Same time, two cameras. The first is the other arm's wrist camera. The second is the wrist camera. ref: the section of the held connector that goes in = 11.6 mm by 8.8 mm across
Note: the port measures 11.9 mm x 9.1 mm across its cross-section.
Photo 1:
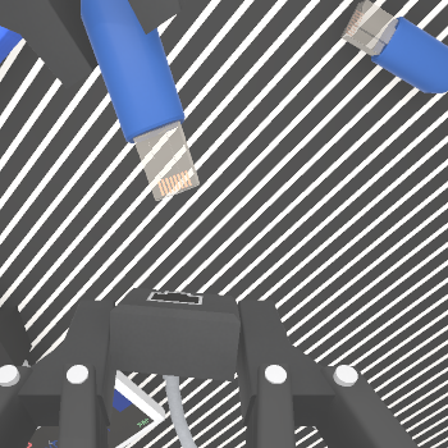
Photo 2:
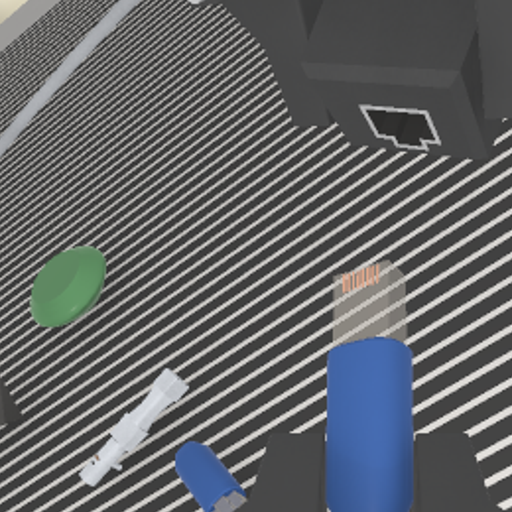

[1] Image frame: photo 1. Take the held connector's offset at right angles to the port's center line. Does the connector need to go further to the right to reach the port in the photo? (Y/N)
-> Y

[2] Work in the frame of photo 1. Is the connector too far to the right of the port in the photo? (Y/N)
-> N

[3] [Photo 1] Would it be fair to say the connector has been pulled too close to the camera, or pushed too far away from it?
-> pushed

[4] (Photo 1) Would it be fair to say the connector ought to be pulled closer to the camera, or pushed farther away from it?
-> pulled

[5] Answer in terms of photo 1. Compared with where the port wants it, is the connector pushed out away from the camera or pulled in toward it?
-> Pushed out

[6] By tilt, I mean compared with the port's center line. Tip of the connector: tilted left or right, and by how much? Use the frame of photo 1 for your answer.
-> Right by 23°
